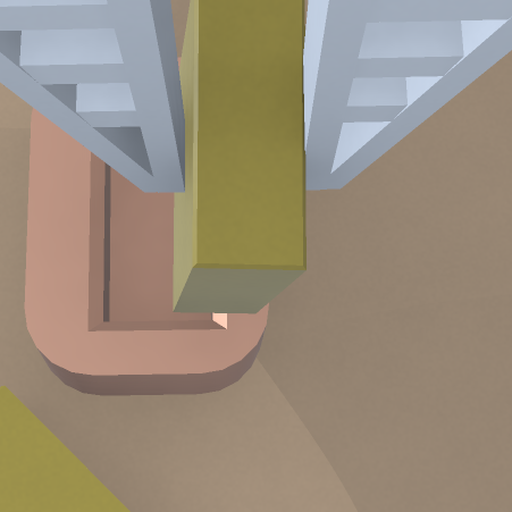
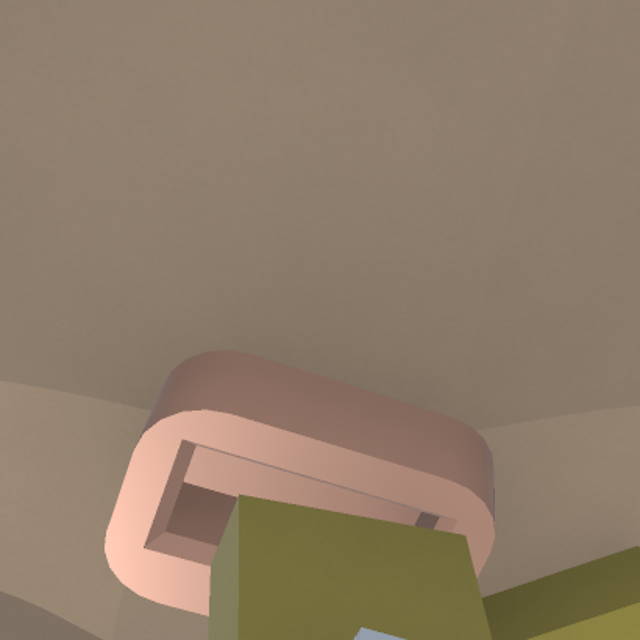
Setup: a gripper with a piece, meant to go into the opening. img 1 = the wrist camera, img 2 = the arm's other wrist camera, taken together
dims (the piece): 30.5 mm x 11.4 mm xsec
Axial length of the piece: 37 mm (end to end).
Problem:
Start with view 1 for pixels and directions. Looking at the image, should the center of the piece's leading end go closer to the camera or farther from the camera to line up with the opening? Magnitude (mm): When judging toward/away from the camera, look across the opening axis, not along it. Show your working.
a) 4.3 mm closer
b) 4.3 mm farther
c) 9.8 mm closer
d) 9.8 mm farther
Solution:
View 1: leading end at (214, 204), opening at (157, 204)
View 2: leading end at (341, 547), opening at (300, 534)
Let g be the gap along the axis, d the offset away from view 1's camera, and s the offset to the right in view 1
s ≈ 8.3 mm
In view 1 it looks -0.7 mm out along the axis: 0.4 g + 0.92 d - 0.07 s = -0.7
In view 2 it looks 0.9 mm out along the axis: 0.68 g - 0.11 d - 0.73 s = 0.9
Solving: g = 9.5 mm, d = -4.3 mm
Answer: b
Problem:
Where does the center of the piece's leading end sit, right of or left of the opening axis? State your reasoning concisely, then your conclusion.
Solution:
Leading end at (214, 204), opening at (157, 204)
Gap along the axis ≈ 9.5 mm
Pushed straight in, it lands at (213, 230)
Its miss has a component of 55.9 px right
Scale that way ≈ 6.7 px/mm
Offset = 55.9 / 6.7 = 8.3 mm
Answer: Right
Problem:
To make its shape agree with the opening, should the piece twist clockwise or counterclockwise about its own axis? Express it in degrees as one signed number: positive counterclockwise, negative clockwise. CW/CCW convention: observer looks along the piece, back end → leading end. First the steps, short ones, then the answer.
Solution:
Across its leading end, its midline runs from (176, 203) to (252, 205)
Matched to the opening, that would run from (176, 204) to (252, 205)
So it's rolled about 1° clockwise
Answer: 1
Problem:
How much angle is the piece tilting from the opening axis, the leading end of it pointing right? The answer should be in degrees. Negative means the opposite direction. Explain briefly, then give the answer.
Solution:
Leading end at (214, 204)
30 mm back along its center line: (241, 140)
If it were straight, that would be at (221, 95)
The difference has a component of 19.1 px right
At about 9.19 px/mm, that's 19.1 / 9.19 = 2.1 mm
Its back end leans asin(2.1 / 30) = 4° that way, so its leading end points left
Answer: -4
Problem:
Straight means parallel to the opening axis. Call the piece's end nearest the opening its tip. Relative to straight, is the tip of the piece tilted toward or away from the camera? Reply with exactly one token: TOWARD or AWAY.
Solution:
AWAY
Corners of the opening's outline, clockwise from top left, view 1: (104, 99), (208, 99), (213, 316), (102, 317)
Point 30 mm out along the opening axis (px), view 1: (148, 104)
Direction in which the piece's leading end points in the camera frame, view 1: [-0.10, 0.11, 0.99]
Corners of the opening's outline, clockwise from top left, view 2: (192, 454), (439, 526), (399, 607), (161, 541)
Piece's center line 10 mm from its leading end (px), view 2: (347, 604)
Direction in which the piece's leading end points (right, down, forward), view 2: [-0.23, -0.41, 0.88]
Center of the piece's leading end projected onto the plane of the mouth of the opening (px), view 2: (348, 498)
